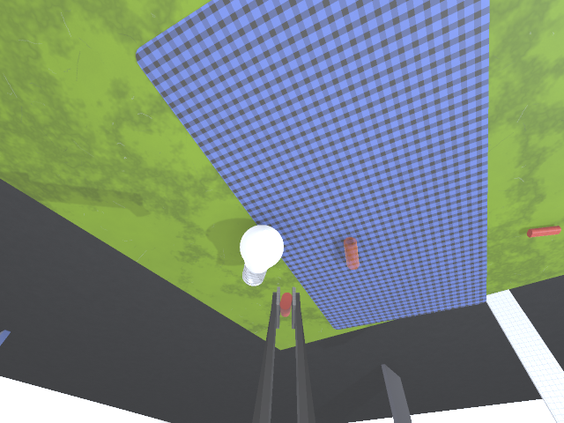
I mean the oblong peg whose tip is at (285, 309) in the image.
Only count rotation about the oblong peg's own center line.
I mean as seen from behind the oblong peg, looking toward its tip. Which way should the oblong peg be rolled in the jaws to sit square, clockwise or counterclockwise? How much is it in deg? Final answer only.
Counterclockwise, 15.0°
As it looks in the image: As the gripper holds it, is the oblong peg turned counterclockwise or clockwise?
Clockwise
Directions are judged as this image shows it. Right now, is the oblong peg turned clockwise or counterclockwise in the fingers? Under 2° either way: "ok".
Clockwise
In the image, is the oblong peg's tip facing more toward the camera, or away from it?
Away
